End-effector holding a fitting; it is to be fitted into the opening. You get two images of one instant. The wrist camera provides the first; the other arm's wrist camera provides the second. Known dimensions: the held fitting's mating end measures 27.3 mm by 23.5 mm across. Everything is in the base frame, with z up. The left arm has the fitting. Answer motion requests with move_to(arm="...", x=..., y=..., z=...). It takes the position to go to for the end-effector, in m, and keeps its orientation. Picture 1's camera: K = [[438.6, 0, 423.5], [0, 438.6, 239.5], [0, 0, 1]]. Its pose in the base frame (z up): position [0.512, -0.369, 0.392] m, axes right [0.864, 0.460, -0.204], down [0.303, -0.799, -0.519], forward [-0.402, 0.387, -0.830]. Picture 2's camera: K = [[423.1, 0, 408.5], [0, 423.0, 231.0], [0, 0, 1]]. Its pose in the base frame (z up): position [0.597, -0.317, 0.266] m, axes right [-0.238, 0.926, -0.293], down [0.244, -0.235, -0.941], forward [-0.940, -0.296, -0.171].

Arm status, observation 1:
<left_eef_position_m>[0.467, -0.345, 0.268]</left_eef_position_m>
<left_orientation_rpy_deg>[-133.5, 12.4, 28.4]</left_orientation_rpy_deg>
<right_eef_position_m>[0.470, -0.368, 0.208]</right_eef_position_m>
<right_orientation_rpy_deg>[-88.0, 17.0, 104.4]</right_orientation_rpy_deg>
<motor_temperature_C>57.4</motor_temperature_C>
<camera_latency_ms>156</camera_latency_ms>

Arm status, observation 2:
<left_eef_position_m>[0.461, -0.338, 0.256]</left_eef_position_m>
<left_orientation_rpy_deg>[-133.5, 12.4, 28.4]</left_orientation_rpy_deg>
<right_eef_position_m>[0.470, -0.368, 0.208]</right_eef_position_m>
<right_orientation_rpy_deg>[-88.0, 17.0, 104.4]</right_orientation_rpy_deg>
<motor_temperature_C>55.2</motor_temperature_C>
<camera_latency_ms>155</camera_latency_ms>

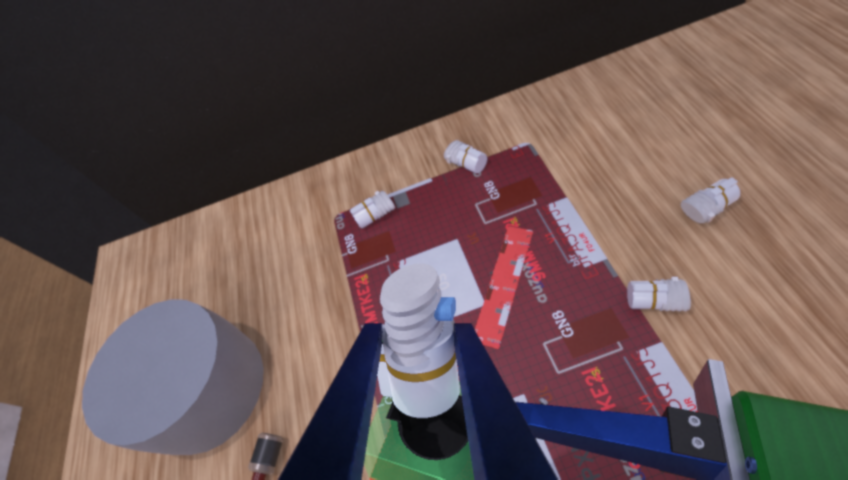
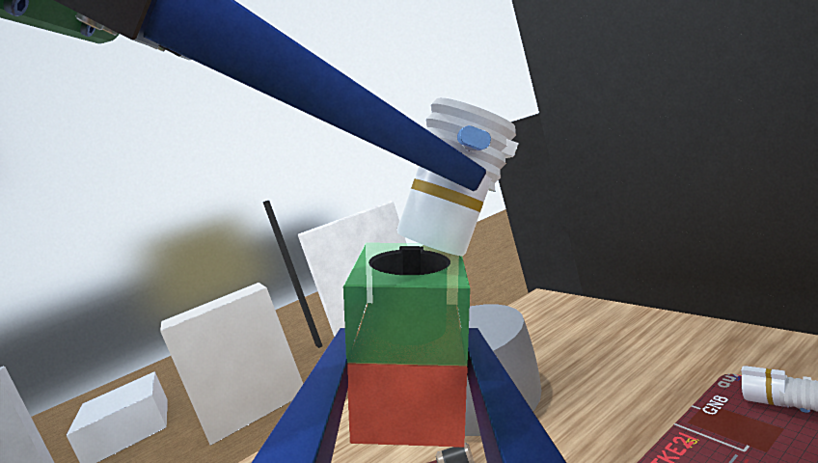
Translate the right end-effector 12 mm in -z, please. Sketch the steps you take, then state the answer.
Now at [0.470, -0.368, 0.208]
Move by [0.000, 0.000, -0.012]
x: 0.470 + 0.000 = 0.470
y: -0.368 + 0.000 = -0.368
z: 0.208 - 0.012 = 0.196
Answer: move_to(arm="right", x=0.470, y=-0.368, z=0.196)
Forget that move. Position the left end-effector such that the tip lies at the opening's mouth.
move_to(arm="left", x=0.467, y=-0.344, z=0.254)
